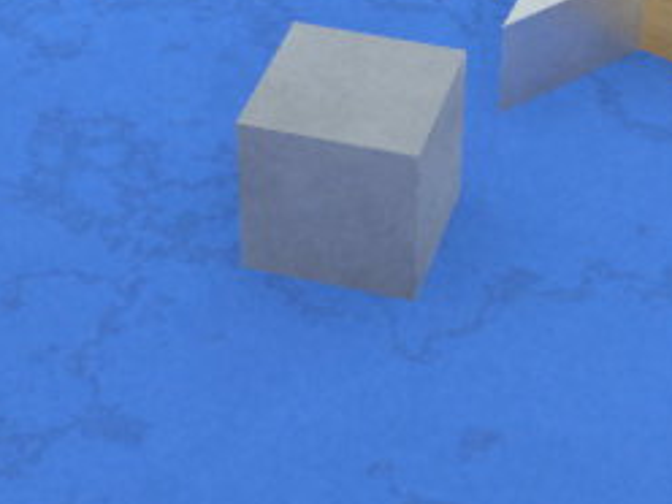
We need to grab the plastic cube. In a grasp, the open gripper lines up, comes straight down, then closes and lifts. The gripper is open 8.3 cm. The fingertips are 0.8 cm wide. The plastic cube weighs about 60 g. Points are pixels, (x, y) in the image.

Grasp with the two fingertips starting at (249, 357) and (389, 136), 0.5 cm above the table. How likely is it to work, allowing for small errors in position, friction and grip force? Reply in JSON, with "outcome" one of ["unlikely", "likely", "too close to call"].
{"outcome": "likely"}
